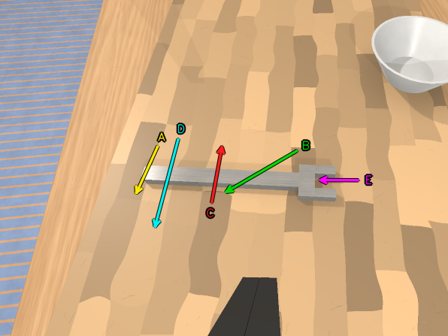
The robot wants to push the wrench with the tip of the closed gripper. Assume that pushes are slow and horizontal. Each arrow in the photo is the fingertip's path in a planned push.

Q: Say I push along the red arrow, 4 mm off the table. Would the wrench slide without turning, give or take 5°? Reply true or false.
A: false

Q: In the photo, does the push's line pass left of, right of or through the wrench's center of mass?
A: Left of it

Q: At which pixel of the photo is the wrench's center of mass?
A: (248, 179)

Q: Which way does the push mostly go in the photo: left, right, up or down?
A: up

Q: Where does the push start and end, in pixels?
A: From (211, 202) to (221, 147)
